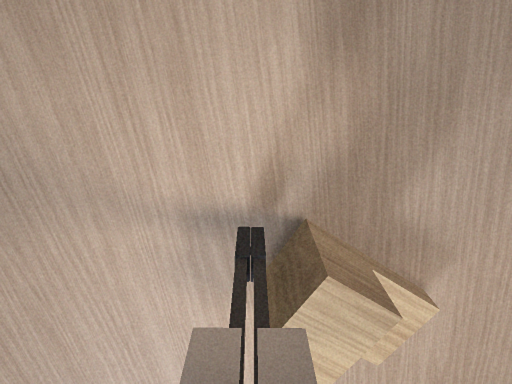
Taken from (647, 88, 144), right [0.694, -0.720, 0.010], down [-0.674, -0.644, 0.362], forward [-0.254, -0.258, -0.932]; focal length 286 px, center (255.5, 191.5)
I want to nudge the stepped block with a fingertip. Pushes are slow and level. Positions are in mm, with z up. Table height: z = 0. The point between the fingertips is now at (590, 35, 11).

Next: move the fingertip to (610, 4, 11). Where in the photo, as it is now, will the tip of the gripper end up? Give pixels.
(316, 248)

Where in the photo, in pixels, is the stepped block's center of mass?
(333, 302)

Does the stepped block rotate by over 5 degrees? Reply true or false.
true

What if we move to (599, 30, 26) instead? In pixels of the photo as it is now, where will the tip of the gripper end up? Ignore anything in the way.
(270, 248)

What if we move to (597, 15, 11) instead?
(285, 252)

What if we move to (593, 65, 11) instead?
(211, 198)

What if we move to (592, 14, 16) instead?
(281, 263)
